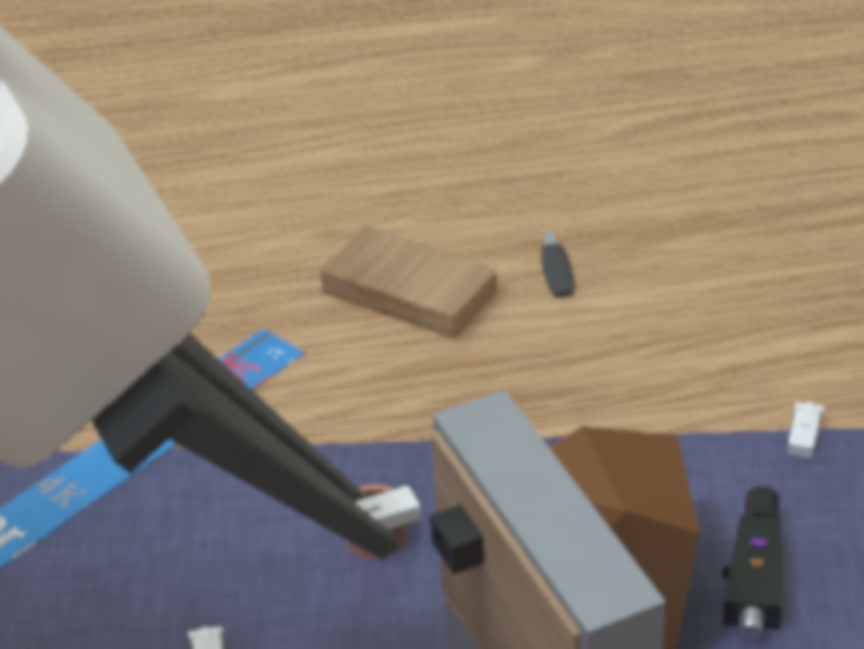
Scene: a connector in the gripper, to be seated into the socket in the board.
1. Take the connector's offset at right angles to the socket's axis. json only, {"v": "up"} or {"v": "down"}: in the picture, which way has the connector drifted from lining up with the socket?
{"v": "up"}
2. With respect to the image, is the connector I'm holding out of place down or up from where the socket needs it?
up
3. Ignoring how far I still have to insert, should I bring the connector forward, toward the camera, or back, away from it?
I should bring it back.
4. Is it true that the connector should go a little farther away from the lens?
Yes
